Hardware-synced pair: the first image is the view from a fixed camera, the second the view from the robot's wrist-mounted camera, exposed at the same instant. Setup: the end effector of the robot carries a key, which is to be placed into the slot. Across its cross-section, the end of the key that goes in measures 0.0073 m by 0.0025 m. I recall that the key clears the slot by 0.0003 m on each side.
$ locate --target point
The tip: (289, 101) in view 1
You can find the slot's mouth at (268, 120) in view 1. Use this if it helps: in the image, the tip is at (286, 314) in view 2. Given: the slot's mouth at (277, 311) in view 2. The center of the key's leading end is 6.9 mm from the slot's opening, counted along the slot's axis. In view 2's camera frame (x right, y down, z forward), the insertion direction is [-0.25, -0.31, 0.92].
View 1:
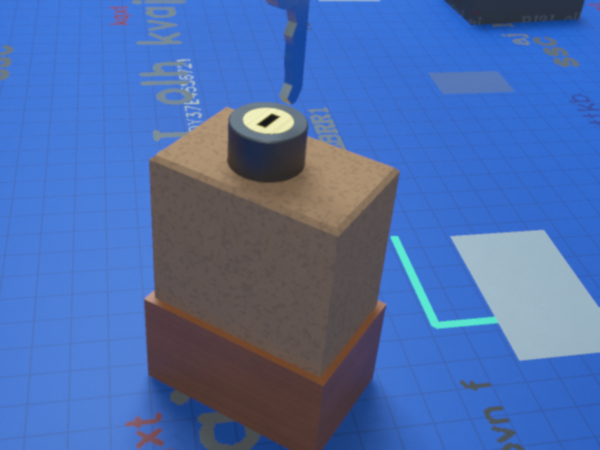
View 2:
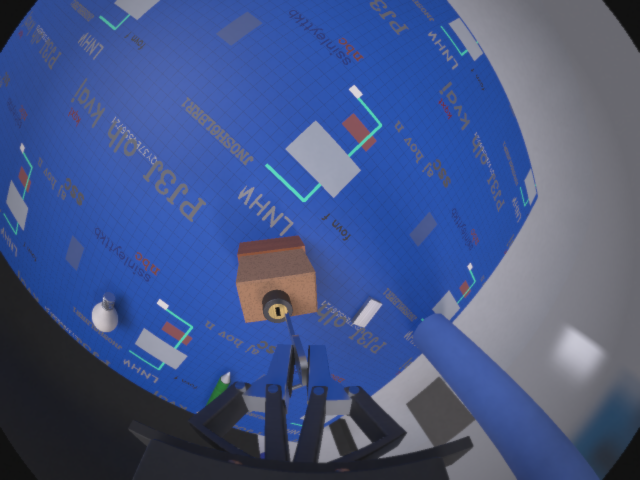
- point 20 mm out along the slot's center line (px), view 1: (272, 50)
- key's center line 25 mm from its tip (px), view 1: (296, 12)
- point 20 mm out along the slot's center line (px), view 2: (281, 329)
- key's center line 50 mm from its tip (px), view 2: (303, 373)
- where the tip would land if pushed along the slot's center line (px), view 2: (285, 308)
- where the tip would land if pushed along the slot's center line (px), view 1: (288, 124)
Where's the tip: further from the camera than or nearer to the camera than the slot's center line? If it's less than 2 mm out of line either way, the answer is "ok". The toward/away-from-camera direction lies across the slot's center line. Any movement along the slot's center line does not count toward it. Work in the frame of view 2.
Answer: ok
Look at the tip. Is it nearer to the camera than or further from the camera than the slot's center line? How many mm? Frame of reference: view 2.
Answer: nearer, 1.2 mm
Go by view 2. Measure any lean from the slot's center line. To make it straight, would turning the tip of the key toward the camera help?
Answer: No
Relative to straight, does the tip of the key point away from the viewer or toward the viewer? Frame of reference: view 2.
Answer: toward
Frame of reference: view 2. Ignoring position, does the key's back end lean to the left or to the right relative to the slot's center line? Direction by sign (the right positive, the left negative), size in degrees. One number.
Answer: +2
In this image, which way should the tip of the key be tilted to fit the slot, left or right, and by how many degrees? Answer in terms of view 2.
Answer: Right, 2 degrees
